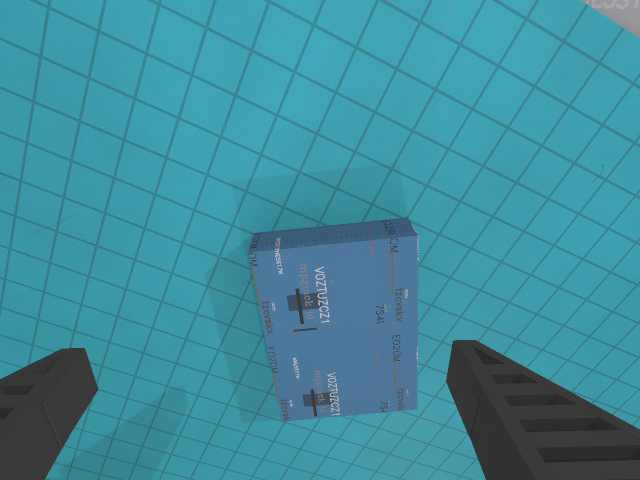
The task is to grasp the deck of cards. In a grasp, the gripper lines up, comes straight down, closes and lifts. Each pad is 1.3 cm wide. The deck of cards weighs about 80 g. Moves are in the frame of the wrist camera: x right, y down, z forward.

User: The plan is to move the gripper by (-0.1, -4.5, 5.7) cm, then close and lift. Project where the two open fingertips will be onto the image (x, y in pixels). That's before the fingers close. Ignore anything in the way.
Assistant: (175, 199) and (397, 196)

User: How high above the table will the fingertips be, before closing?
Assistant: 0.7 cm

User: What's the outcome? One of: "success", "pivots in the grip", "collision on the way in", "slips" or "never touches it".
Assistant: never touches it
